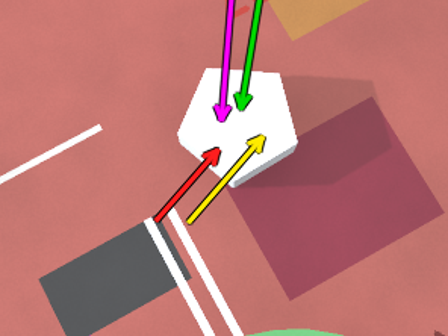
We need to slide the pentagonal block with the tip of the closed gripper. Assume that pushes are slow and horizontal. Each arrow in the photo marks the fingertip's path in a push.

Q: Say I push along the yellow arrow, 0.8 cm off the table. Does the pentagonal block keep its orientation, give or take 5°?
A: No.
